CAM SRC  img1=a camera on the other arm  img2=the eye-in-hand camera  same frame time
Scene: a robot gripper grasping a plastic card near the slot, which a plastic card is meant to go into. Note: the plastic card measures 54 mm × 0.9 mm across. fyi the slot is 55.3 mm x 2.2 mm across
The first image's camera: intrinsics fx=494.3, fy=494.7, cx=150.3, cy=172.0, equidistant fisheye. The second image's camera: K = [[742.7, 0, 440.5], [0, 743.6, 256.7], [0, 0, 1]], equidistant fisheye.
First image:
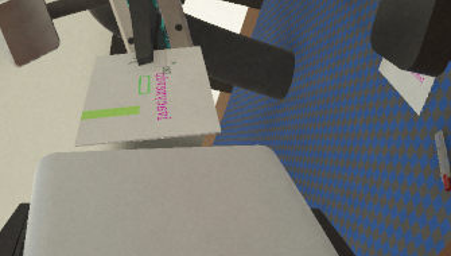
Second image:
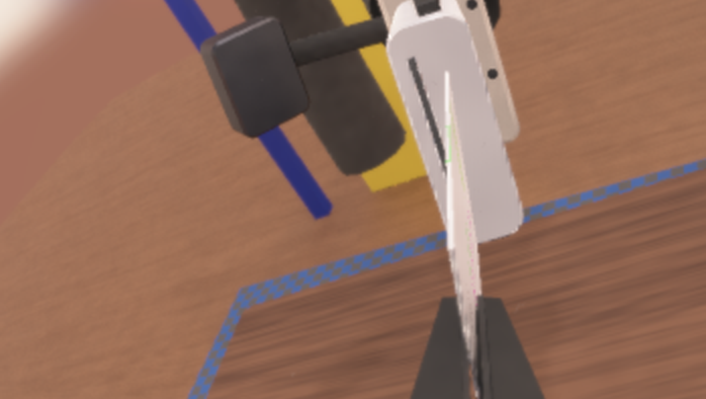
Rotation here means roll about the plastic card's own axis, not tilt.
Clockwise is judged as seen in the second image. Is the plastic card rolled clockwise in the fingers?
no
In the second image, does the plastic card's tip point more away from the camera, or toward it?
away
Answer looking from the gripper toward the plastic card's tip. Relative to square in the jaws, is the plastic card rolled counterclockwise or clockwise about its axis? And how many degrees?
10.5° counterclockwise
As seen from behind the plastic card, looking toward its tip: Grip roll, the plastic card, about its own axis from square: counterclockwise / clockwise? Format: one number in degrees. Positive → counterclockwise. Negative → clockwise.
10.5
